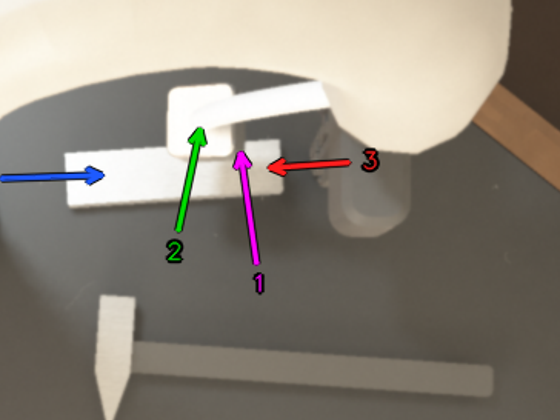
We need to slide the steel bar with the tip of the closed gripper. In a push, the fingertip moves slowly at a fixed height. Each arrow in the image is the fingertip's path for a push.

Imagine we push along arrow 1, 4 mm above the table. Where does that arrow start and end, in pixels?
From [256, 262] to [240, 154]

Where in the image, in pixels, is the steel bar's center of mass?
[173, 174]

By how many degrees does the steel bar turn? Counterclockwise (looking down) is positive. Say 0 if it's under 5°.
26
